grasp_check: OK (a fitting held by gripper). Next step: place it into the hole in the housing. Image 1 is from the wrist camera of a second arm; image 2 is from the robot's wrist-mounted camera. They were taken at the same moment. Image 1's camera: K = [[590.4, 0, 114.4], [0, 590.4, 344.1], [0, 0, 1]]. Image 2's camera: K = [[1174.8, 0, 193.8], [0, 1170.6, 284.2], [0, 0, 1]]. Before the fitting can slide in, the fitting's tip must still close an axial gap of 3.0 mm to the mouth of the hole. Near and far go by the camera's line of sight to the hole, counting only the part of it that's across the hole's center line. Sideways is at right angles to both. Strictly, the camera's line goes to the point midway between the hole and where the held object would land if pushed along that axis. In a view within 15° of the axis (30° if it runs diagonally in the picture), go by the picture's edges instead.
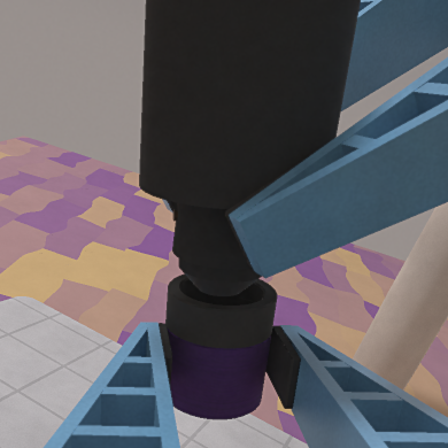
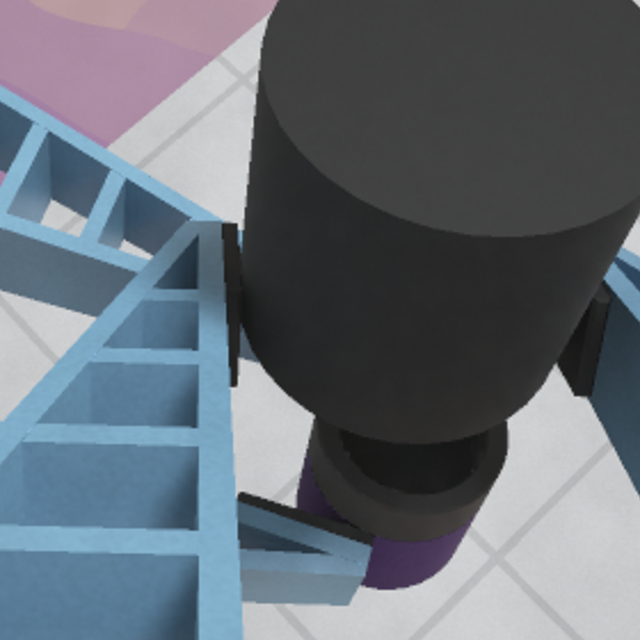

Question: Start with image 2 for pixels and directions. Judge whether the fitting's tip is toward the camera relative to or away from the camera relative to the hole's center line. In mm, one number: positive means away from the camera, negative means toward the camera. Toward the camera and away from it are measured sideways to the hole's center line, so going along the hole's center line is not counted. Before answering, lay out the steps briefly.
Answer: Image 2: tip at x=370, y=389, hole at x=412, y=424
Image 1: tip at x=219, y=288, hole at x=222, y=288
Let g be the gap along the axis, d the offset away from image 2's camera, and s the offset to the right in image 2
s ≈ -7.4 mm
In image 2 it looks 2.5 mm out along the axis: 0.49 g + 0.87 d + 0.04 s = 2.5
In image 1 it looks 0.0 mm out along the axis: 0.93 g - 0.04 d + 0.36 s = 0.0
Solving: g = 2.9 mm, d = 1.6 mm
Answer: 1.6
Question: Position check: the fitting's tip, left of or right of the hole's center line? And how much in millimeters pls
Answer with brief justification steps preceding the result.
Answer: Tip at x=370, y=389, hole at x=412, y=424
Gap along the axis ≈ 3.0 mm
Pushed straight in, it lands at x=367, y=398
Its miss has a component of 50.8 px left
Scale that way ≈ 6.85 px/mm
Offset = 50.8 / 6.85 = 7.4 mm
Answer: 7.4 mm left
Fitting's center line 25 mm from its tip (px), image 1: x=230, y=186
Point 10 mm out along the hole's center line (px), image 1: x=226, y=252
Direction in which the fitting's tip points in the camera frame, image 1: [-0.02, 0.89, 0.45]
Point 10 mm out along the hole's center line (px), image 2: x=425, y=391
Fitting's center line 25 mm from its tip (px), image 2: x=399, y=297
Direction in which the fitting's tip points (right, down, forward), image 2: [-0.02, 0.55, 0.83]
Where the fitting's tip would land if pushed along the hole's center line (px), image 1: x=218, y=299
